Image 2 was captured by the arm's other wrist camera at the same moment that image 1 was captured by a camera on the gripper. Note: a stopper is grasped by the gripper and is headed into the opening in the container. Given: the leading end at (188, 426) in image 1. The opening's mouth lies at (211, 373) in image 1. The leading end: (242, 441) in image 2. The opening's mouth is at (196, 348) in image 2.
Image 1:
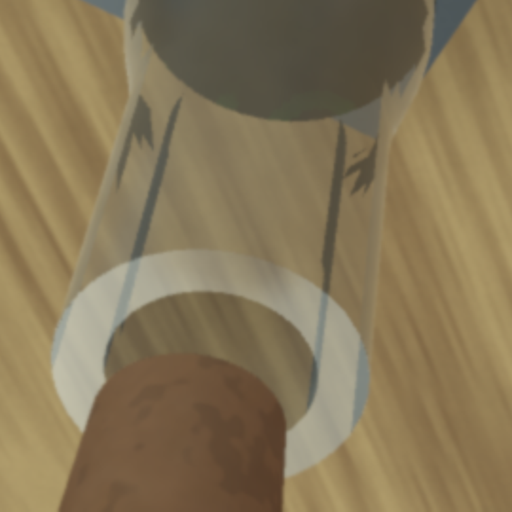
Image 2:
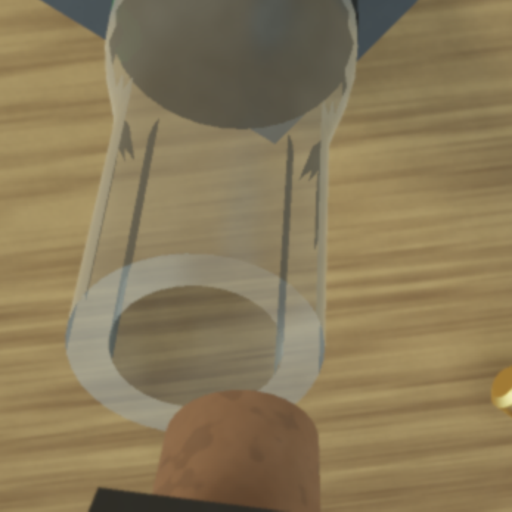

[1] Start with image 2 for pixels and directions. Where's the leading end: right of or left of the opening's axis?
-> Right

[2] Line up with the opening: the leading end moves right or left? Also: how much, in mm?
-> 3.8 mm left

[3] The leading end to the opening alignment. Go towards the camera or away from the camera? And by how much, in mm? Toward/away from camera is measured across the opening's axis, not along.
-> 0.3 mm towards
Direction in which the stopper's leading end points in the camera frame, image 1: [-0.01, -0.50, 0.86]
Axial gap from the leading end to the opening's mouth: 8.0 mm
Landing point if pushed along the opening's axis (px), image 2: (249, 354)
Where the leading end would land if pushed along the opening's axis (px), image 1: (209, 323)

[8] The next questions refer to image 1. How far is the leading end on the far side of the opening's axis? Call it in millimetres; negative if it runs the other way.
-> -3.8

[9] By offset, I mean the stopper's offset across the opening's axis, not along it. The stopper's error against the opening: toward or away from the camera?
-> Toward
